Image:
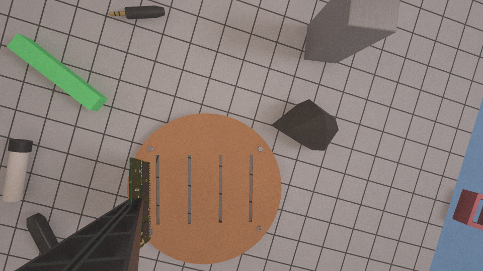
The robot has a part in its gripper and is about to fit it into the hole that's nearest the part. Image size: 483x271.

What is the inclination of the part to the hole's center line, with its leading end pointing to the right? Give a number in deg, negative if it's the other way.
-1
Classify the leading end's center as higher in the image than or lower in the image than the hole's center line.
lower
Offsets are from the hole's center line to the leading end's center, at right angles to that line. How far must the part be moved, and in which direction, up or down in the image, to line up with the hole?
4 mm up
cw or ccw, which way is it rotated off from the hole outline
ccw
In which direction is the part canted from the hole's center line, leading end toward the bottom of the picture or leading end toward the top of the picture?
down
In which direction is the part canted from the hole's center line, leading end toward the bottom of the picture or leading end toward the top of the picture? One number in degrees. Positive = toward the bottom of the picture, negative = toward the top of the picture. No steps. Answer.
13
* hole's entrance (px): (157, 190)
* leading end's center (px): (149, 199)
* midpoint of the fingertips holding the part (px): (136, 201)
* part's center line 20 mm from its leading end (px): (142, 202)
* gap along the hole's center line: 17 mm
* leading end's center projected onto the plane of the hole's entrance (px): (155, 194)
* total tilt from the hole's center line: 13°
